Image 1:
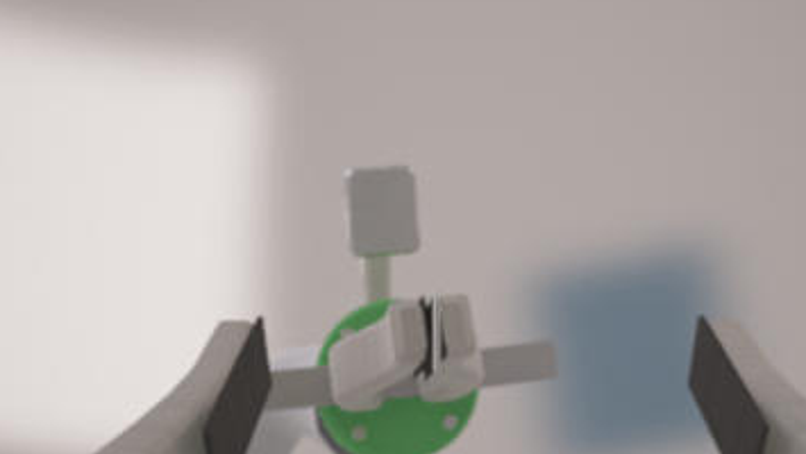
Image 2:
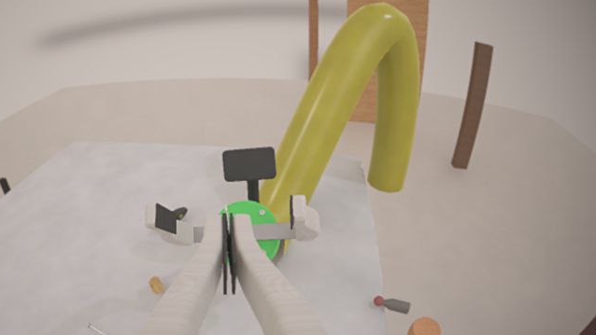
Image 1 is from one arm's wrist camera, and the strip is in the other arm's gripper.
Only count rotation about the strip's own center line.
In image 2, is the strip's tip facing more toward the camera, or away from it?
away

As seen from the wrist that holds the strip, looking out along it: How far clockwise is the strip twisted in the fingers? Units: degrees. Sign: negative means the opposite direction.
-7

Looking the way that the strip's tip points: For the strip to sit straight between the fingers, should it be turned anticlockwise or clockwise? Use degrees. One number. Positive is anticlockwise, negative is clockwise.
-7

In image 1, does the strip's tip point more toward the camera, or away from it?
toward

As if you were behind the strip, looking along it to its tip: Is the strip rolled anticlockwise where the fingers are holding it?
yes

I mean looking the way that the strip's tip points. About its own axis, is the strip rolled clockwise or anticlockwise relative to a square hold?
anticlockwise
